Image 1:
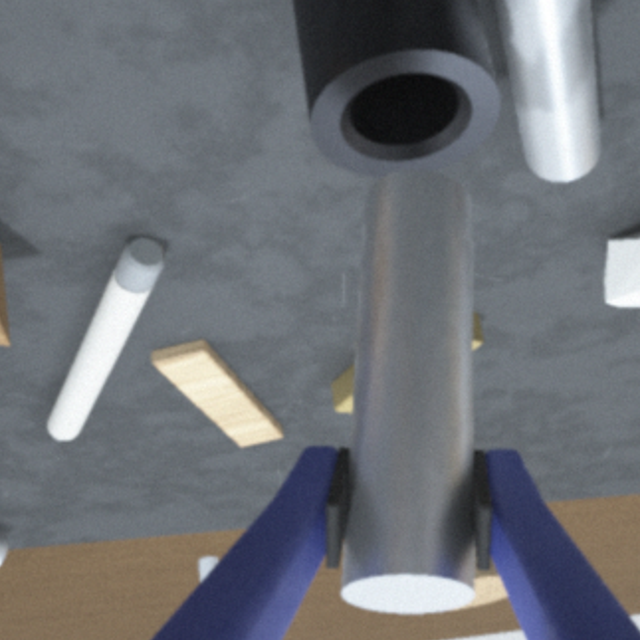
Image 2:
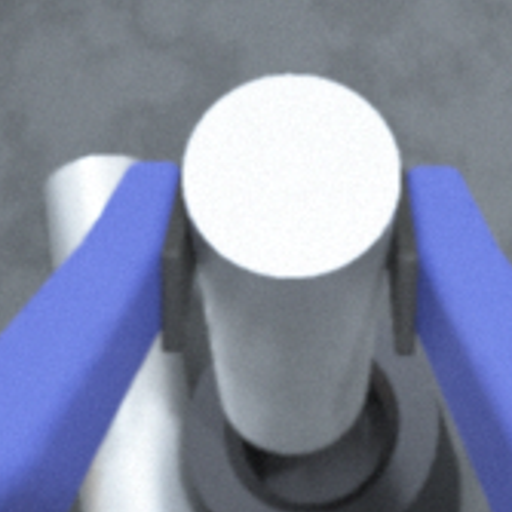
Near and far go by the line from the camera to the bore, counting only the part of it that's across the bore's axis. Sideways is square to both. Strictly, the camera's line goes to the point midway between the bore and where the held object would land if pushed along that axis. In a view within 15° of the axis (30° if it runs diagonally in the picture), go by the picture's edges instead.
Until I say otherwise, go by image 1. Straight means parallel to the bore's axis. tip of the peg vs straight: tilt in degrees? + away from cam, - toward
+5°
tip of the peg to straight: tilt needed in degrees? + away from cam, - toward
-5°
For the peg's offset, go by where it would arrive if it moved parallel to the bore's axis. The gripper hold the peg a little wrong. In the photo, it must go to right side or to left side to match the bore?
Right side
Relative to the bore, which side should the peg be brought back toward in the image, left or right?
Right
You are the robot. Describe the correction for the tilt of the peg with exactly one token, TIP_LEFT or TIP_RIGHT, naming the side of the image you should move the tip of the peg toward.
TIP_LEFT
